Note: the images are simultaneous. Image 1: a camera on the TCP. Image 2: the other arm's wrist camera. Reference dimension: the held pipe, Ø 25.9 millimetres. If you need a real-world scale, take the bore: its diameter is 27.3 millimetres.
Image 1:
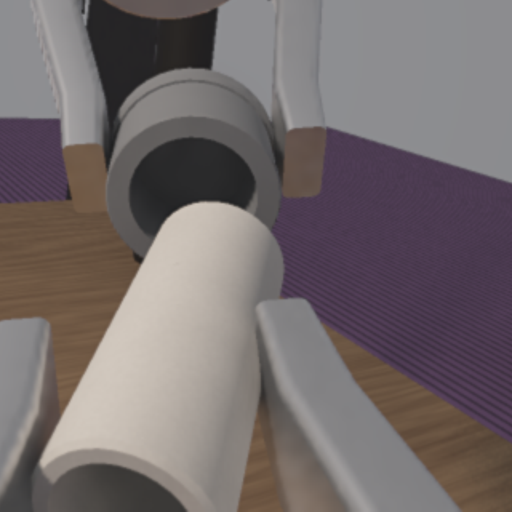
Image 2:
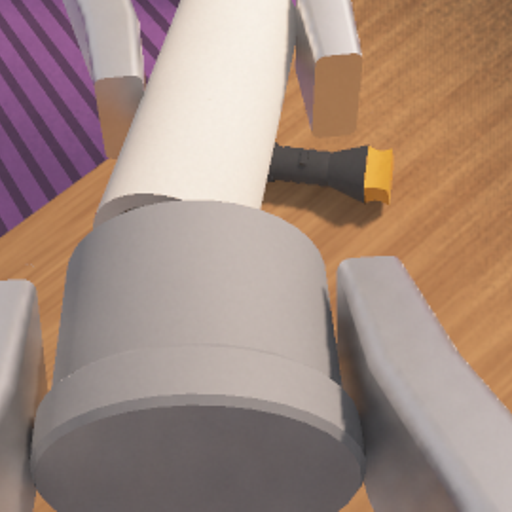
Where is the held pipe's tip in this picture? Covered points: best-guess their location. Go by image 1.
(218, 260)

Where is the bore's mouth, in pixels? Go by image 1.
(192, 196)

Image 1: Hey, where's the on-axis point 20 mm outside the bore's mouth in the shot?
(193, 249)

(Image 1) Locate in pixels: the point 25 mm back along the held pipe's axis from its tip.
(188, 345)

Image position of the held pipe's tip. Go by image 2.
(169, 246)

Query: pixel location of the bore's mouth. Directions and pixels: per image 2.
(195, 279)

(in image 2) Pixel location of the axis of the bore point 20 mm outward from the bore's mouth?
(195, 168)

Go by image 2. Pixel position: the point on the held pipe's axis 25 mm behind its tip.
(204, 131)

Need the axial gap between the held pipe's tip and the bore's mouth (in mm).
11 mm

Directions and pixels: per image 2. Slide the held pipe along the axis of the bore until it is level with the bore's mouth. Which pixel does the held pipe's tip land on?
(167, 311)

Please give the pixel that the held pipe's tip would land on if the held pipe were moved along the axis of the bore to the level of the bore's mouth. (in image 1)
(216, 231)

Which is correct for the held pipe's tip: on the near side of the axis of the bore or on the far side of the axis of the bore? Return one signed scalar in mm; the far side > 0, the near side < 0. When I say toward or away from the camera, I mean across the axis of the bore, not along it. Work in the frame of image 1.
8

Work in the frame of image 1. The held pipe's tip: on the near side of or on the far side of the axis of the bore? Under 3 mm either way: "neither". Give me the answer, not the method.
Far side

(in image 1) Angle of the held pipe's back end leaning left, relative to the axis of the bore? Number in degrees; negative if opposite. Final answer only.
14

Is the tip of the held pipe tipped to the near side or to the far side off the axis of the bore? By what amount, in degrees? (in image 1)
Near side, 1°

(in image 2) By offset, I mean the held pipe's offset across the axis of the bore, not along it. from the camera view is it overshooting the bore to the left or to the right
to the left

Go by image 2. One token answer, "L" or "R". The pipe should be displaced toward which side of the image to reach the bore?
R
